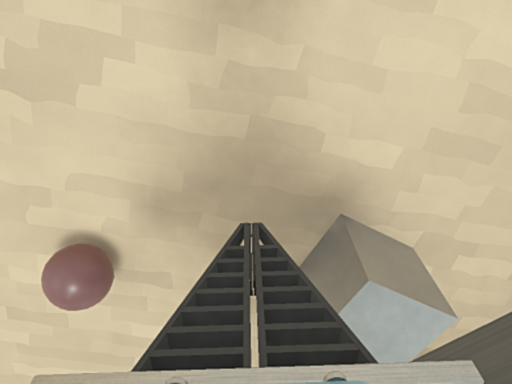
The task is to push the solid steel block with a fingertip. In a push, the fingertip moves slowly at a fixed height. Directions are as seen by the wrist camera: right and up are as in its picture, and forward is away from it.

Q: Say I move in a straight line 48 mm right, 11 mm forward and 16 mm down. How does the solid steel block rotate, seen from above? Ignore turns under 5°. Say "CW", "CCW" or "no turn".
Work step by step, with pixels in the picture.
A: The push goes from (251, 229) to (361, 263).
In the picture, it goes mostly right.
The center of mass is at (365, 292). Projected to the push's height, it's at (367, 296).
The push's line passes above the center of mass.
Pushing right, above the center of mass, turns it clockwise.
Answer: CW
